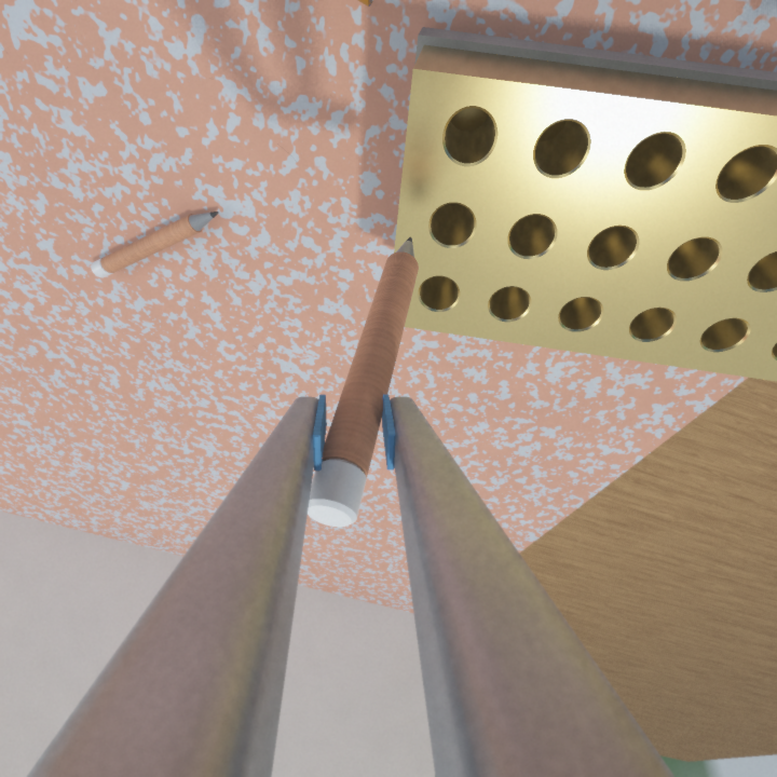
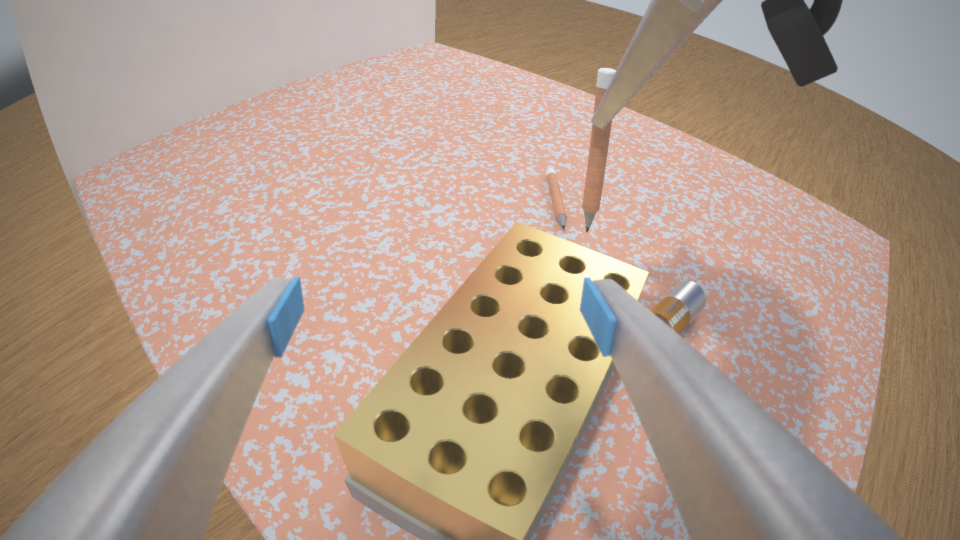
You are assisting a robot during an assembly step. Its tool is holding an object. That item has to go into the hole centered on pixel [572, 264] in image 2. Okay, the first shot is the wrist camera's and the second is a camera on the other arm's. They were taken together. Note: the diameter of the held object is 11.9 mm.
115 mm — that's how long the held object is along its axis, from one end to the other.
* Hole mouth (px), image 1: [452, 226]
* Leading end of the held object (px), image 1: [410, 238]
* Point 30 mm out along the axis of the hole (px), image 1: [450, 261]
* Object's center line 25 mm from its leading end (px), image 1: [399, 275]
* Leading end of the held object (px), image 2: [587, 231]
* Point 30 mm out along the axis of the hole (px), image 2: [580, 230]
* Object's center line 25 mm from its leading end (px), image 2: [591, 200]
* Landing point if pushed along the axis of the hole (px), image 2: [582, 252]
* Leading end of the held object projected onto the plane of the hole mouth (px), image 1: [414, 217]
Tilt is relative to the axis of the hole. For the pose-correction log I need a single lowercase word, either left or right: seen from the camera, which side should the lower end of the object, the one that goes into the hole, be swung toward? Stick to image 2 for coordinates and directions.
left
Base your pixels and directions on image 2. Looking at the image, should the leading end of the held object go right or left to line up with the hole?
Left
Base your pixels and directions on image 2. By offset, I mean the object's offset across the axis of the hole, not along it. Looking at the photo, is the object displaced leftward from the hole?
No
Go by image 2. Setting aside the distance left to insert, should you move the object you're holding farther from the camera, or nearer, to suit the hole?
Nearer
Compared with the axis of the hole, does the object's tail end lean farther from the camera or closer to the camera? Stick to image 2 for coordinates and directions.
Farther
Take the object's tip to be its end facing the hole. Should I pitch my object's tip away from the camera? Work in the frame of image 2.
Yes.
